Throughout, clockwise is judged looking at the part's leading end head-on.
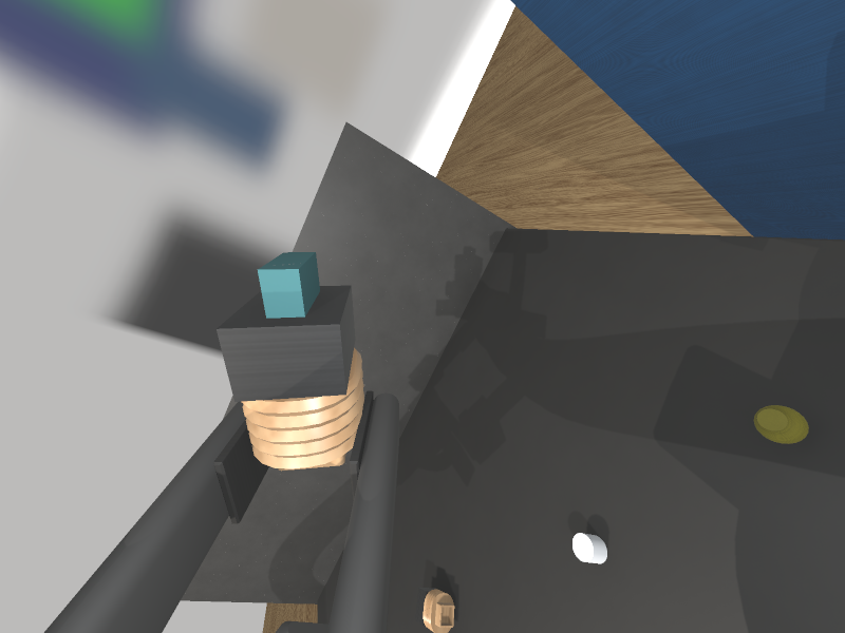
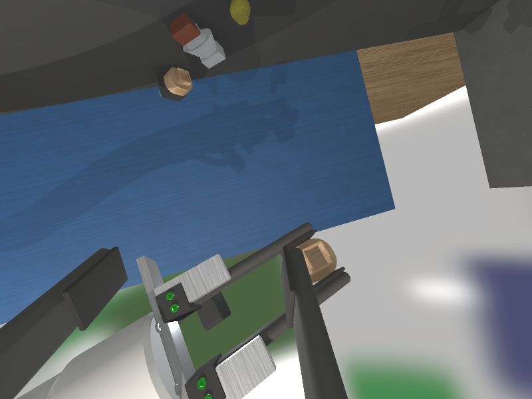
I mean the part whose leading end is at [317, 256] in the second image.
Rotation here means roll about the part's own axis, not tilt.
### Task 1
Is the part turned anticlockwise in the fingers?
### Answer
No
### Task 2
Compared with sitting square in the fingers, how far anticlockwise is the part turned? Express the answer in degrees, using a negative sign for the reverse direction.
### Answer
-6
